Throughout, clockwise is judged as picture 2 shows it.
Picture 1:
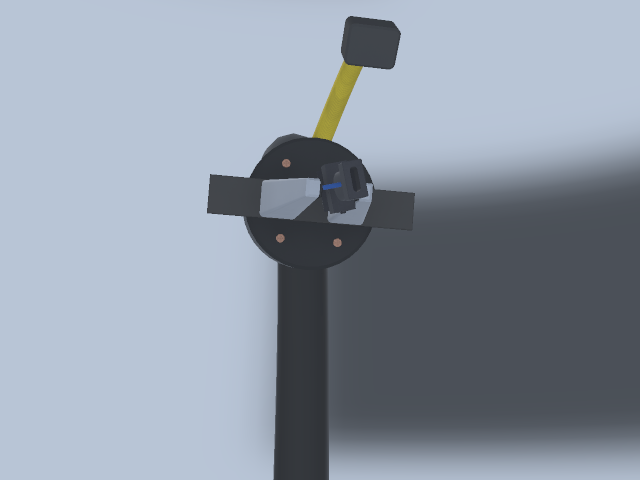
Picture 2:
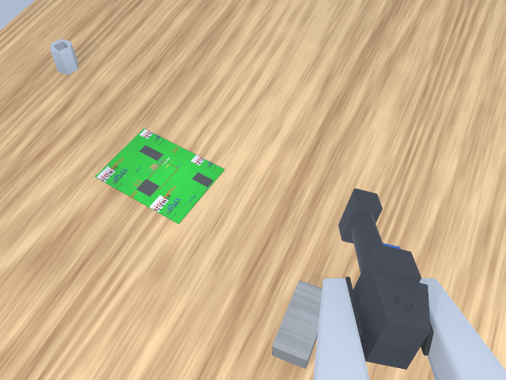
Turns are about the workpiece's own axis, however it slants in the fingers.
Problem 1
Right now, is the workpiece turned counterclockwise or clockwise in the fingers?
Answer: Clockwise

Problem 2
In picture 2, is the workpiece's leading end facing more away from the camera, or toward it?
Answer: Away
